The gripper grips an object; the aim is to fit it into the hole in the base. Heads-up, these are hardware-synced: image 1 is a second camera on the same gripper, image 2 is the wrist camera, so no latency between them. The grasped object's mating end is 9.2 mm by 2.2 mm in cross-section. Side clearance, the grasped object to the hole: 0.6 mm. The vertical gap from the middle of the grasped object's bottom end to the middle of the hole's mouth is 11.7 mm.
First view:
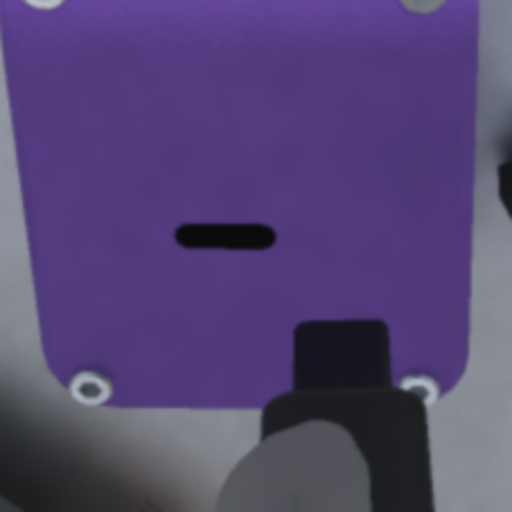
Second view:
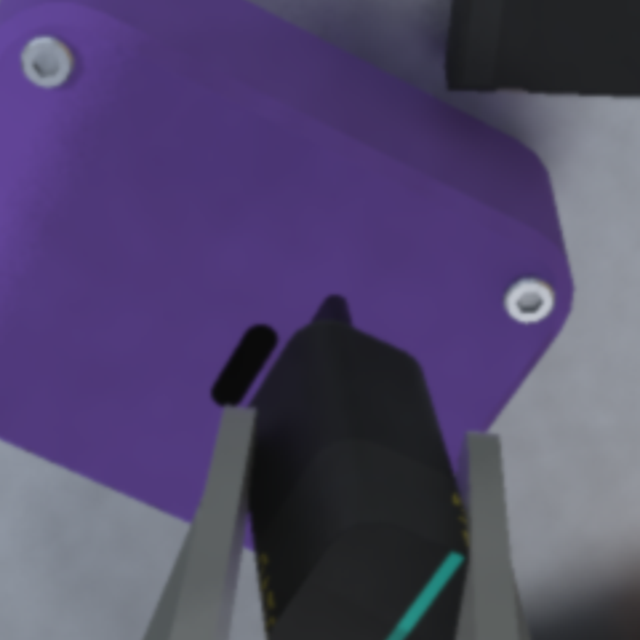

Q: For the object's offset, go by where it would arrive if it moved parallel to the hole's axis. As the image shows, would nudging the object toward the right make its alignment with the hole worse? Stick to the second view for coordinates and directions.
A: Yes
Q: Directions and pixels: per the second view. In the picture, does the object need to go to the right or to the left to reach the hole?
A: It needs to go to the left.
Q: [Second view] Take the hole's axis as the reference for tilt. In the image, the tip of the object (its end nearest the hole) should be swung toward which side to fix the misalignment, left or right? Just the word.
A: right
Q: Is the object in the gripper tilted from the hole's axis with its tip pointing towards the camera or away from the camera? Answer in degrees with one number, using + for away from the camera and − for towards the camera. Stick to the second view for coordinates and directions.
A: +2
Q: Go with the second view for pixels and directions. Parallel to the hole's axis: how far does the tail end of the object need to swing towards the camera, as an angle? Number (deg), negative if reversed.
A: -2
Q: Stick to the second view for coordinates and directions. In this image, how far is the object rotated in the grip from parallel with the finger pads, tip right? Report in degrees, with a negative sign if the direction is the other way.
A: -9
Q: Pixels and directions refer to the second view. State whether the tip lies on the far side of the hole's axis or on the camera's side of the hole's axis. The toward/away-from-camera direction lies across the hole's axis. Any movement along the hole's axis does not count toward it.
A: Camera's side
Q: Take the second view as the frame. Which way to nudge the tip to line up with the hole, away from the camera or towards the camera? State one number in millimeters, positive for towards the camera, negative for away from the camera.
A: -10.7
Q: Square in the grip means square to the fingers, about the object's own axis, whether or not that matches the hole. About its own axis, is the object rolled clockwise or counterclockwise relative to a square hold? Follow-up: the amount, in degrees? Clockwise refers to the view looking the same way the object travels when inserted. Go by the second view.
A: Clockwise, 25°
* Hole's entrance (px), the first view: (225, 236)
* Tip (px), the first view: (341, 327)
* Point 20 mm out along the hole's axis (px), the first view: (198, 382)
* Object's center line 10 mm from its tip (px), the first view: (343, 412)
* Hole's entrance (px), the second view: (244, 366)
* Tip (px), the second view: (315, 334)
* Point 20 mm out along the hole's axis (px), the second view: (236, 482)
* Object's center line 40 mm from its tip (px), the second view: (372, 599)
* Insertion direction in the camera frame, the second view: [0.08, -0.61, 0.79]
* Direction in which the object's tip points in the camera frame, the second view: [-0.03, -0.59, 0.81]
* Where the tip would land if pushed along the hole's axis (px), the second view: (315, 271)
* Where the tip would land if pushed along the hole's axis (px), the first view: (347, 245)
